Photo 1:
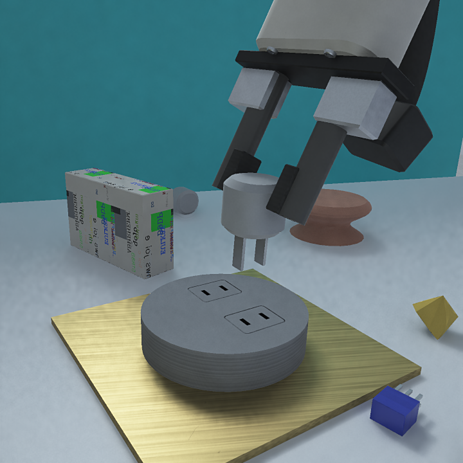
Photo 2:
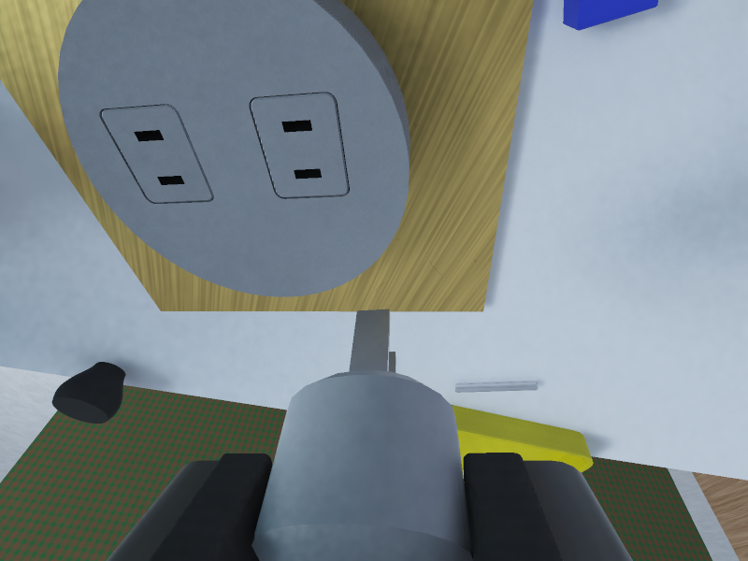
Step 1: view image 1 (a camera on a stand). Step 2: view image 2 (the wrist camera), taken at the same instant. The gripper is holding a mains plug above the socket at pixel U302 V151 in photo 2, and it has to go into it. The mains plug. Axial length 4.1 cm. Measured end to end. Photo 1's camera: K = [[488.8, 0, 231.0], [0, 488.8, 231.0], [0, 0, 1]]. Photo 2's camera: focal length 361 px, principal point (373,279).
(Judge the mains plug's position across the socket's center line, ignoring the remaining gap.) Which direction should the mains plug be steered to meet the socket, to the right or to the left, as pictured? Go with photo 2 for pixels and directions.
It should be steered to the left.

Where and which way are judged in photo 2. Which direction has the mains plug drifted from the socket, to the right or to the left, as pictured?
It has drifted to the right.

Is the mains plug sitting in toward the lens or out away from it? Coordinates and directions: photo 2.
out

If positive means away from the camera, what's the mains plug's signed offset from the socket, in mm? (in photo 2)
+11.8 mm

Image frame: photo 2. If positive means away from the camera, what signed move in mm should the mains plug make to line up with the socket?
-11.8 mm

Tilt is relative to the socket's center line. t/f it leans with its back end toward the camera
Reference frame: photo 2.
true

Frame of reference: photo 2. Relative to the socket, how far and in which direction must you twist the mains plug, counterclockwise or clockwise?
Twist it 3° clockwise.

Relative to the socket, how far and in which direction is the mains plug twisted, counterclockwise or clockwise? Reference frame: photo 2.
It's twisted 3° counterclockwise.
